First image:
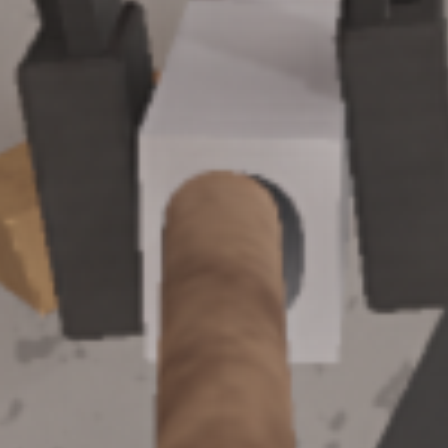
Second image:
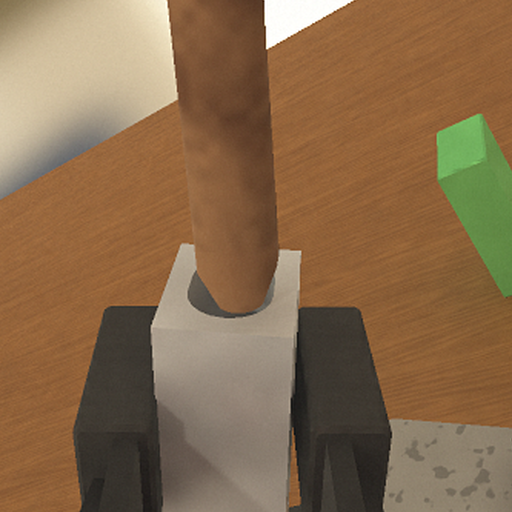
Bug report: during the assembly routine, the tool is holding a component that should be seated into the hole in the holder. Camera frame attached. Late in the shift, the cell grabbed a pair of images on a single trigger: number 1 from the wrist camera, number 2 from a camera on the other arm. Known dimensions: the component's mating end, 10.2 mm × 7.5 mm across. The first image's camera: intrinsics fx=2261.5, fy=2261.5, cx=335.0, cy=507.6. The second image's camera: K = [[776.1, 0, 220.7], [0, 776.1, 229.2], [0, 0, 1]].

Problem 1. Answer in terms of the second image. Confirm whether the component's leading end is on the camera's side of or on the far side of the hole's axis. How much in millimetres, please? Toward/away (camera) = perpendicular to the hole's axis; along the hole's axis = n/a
camera's side, 3 mm
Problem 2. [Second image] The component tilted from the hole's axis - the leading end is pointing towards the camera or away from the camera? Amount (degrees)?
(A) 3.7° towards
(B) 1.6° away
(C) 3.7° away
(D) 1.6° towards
A
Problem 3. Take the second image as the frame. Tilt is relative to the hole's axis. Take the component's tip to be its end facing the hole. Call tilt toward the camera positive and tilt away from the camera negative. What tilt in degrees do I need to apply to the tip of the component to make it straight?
-3.7°
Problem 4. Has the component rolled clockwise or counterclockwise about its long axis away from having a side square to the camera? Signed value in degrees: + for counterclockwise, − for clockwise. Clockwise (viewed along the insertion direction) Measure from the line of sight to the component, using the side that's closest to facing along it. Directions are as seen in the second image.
-9.3
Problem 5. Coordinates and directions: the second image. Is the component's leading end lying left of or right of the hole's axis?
right
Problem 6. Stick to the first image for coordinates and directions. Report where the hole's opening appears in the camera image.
(240, 252)
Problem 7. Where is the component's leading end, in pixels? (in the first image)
(220, 219)
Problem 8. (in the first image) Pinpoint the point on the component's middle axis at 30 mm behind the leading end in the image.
(224, 430)
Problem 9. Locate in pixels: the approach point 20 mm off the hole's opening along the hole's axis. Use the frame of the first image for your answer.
(216, 369)
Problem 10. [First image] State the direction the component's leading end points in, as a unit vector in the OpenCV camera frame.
[-0.05, -0.50, 0.87]
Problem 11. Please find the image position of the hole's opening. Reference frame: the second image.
(231, 286)
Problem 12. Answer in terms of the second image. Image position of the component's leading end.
(241, 296)
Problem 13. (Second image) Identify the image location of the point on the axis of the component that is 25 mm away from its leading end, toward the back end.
(219, 38)
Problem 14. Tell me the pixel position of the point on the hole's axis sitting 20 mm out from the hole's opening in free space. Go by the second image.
(231, 95)
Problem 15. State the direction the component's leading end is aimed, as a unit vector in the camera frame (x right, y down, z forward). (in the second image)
[0.08, 0.91, 0.42]
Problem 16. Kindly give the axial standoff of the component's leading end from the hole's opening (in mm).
0 mm
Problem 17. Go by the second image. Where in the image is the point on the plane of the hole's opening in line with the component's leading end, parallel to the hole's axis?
(241, 300)
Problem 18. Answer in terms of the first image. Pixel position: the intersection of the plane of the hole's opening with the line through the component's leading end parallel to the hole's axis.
(221, 217)
